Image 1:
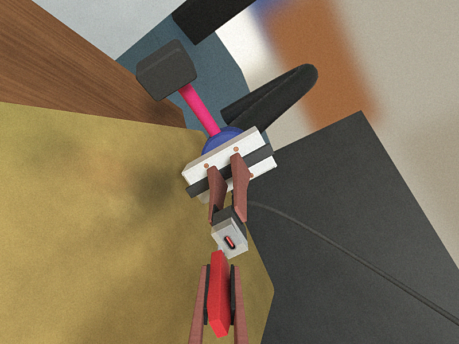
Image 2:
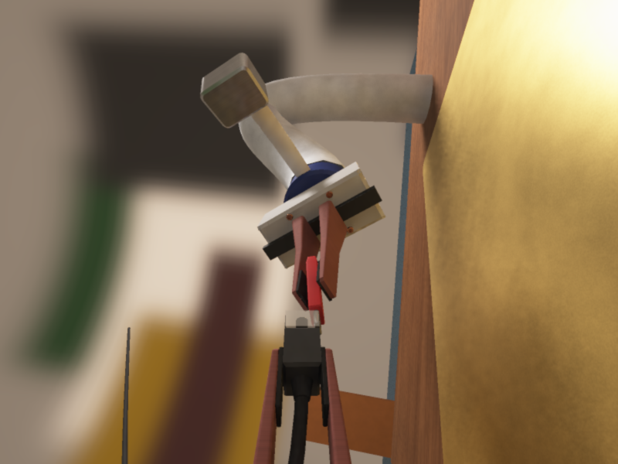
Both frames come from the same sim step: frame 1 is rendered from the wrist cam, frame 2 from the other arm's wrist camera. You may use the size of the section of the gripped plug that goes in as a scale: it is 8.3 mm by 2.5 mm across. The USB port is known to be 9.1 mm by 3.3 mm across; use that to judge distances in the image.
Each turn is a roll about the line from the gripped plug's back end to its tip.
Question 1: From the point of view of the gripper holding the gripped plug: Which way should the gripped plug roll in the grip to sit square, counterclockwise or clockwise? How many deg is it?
clockwise, 23°
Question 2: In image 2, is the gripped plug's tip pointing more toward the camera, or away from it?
toward
